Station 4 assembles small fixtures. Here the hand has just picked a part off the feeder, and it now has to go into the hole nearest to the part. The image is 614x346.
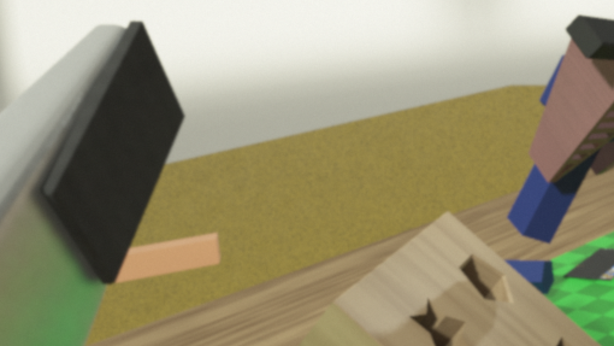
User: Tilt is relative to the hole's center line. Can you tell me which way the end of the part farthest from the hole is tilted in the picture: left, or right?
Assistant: Left
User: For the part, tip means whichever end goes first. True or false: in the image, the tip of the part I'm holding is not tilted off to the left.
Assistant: True
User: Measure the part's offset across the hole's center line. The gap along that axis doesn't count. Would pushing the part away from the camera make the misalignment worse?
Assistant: Yes
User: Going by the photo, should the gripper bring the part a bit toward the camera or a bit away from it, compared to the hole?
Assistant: A bit toward the camera, 11.0 mm.
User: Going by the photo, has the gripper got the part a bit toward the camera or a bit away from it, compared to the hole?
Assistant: A bit away from the camera, 11.0 mm.
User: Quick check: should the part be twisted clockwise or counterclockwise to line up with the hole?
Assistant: counterclockwise
